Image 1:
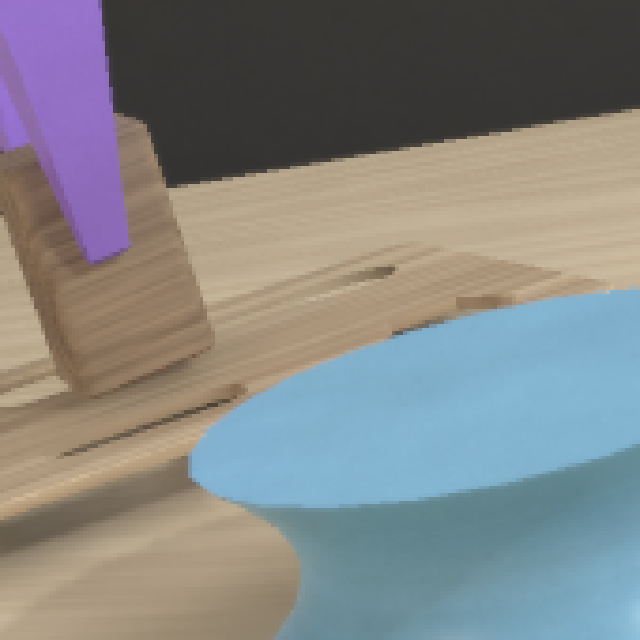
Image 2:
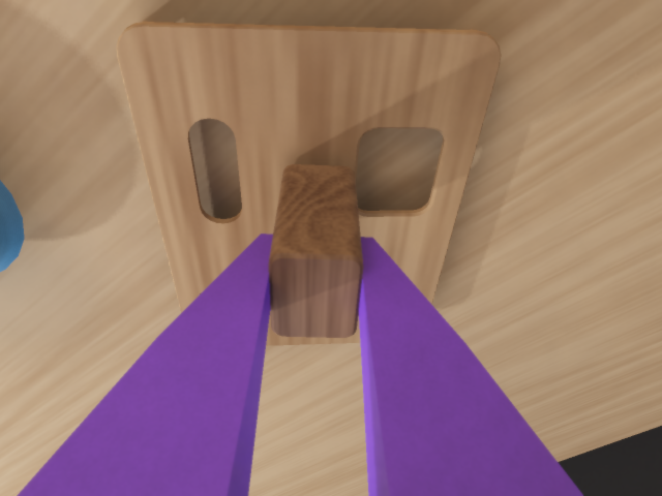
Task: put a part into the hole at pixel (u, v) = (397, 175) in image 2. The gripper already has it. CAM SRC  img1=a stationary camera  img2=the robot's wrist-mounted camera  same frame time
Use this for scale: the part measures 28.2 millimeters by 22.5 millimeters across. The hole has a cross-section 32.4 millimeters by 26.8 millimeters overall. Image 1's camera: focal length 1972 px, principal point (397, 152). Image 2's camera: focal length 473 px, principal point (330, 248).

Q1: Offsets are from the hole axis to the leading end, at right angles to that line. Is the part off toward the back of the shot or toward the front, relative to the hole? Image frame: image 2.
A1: Toward the back

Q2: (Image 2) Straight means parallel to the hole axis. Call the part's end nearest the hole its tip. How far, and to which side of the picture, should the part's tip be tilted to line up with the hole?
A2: 3° to the left

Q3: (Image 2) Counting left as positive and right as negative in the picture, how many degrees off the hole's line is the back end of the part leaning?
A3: 3°

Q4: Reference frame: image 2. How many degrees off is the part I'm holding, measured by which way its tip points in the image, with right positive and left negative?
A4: 3°

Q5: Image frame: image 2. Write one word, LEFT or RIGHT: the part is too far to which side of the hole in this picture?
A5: LEFT

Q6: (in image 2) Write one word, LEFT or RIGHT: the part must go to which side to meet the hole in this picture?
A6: RIGHT

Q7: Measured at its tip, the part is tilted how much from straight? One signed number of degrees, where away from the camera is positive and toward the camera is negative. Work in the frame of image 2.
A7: +6°

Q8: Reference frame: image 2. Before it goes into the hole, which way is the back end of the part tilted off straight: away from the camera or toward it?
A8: The back end is tilted 6° toward the camera.

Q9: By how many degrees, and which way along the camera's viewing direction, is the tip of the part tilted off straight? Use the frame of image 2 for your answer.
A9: 6° away from the camera
